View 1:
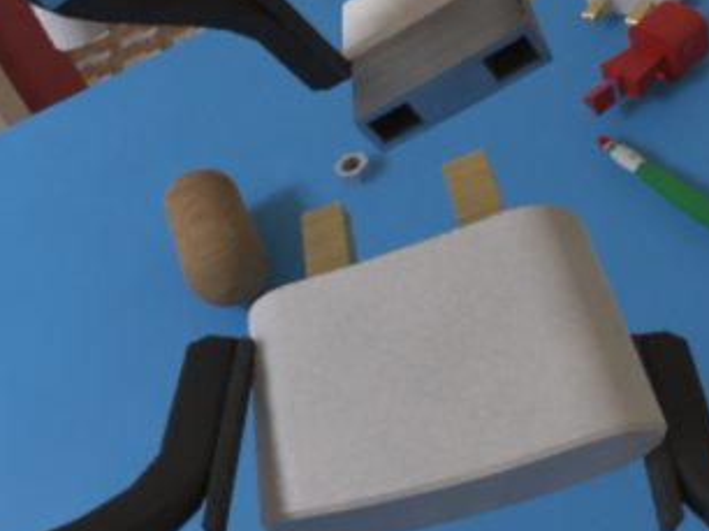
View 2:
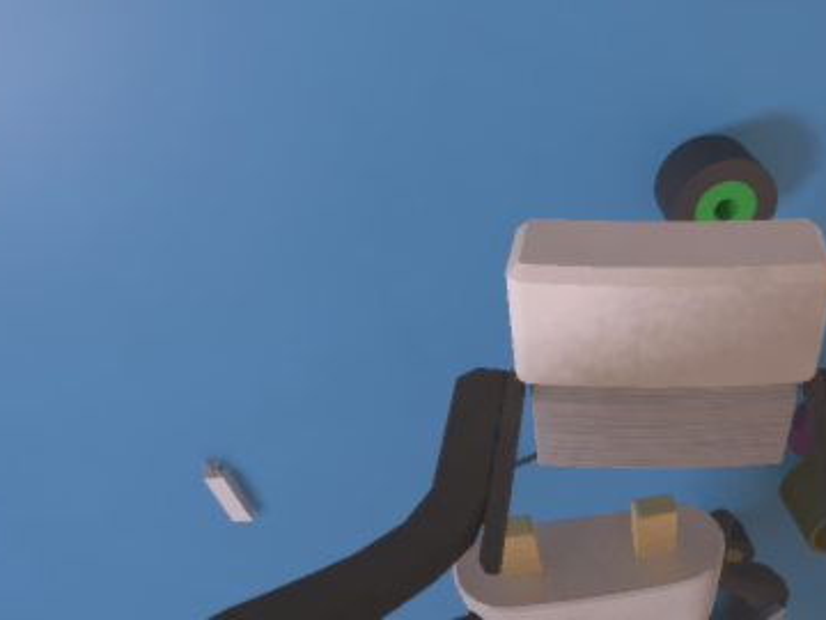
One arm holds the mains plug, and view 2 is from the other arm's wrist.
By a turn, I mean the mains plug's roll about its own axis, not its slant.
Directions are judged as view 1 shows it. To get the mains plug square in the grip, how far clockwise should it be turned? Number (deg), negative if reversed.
21
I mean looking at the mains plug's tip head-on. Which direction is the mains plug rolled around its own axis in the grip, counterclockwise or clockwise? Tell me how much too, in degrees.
Clockwise, 21°
